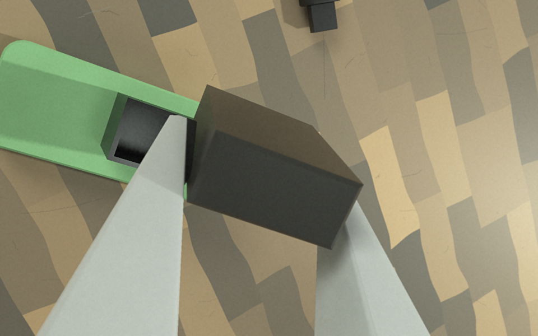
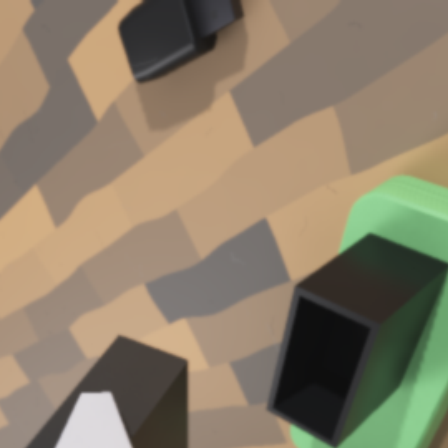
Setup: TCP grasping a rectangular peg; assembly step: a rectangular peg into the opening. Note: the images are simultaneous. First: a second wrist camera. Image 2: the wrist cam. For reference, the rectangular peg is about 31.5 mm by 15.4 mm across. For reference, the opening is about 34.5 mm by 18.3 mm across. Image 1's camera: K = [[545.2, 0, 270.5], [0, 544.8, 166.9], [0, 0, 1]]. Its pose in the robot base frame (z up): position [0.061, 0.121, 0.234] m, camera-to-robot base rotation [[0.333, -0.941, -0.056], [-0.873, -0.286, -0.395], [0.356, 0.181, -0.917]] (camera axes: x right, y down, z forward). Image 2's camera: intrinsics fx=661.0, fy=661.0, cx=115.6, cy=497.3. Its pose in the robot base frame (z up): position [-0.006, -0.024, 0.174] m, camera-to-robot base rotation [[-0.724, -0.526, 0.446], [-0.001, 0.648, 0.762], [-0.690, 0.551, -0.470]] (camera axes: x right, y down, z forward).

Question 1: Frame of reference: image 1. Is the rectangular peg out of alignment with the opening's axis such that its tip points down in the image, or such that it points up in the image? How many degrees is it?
Up, 8°
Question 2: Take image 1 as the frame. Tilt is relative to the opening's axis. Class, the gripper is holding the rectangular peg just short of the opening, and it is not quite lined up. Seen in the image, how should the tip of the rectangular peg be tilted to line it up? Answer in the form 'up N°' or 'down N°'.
down 8°
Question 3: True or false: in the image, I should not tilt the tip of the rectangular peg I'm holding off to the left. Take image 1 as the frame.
False
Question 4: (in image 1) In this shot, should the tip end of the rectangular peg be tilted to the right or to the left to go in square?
It should be tilted to the left.
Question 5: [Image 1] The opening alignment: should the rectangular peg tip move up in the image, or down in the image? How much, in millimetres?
Down, 10 mm
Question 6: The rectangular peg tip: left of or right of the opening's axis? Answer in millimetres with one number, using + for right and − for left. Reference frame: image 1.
+14
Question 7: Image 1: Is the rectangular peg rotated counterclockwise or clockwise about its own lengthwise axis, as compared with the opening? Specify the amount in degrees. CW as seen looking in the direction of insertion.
0°
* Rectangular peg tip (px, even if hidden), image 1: (249, 129)
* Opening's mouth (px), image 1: (171, 145)
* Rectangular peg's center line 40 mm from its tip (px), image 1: (270, 177)
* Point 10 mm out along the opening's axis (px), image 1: (177, 150)
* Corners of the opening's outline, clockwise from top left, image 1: (131, 104), (225, 136), (208, 184), (113, 156)
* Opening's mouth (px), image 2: (316, 372)
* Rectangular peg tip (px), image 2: (158, 399)
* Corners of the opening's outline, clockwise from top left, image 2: (299, 295), (371, 328), (331, 441), (272, 408)
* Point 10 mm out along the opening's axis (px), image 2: (293, 392)
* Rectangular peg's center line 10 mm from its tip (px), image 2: (134, 431)
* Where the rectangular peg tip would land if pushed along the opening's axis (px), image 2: (274, 314)
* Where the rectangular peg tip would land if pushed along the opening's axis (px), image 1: (211, 115)
